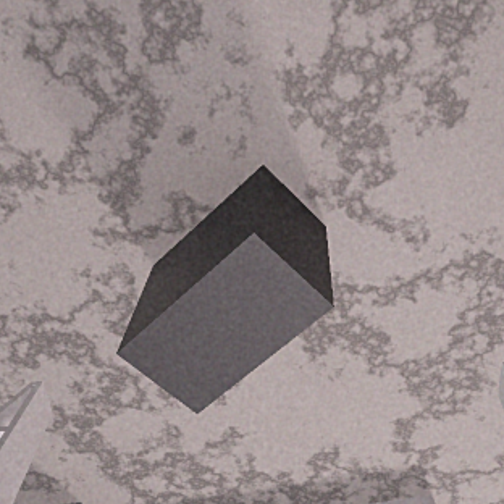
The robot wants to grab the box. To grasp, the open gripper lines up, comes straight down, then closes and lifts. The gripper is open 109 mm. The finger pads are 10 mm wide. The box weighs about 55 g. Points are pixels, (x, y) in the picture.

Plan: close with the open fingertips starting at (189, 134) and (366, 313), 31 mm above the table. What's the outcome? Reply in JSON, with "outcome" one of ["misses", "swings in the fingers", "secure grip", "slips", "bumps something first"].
{"outcome": "secure grip"}
